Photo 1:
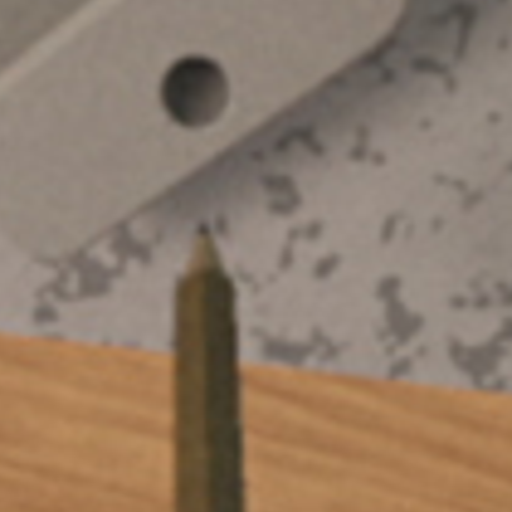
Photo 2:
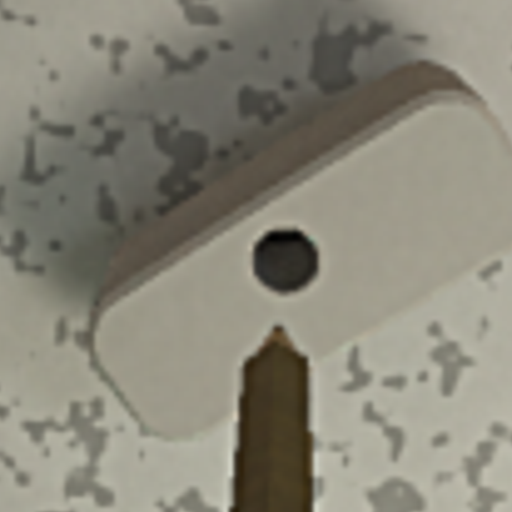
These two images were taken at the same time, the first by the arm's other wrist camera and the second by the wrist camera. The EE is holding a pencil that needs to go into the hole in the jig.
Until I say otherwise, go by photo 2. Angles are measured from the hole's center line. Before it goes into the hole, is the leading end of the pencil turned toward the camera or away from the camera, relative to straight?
toward

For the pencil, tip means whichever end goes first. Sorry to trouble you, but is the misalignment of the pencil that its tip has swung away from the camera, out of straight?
No

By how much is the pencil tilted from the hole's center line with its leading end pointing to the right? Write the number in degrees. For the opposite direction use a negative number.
1.2

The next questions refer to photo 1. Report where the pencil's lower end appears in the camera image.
[203, 226]

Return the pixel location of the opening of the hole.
[196, 94]

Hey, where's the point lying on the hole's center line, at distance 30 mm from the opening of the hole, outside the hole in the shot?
[194, 189]

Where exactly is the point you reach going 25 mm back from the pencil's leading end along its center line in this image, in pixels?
[205, 315]

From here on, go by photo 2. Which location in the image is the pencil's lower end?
[278, 327]

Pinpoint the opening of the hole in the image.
[284, 260]

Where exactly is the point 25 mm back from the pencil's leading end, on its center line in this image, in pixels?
[276, 387]

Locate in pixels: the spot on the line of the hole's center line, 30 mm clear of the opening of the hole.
[287, 309]

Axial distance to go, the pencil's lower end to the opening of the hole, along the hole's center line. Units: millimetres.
40 mm

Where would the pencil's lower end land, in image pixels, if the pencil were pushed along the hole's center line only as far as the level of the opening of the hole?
[276, 260]

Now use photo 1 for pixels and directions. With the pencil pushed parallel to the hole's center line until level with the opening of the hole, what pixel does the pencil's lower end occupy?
[204, 95]
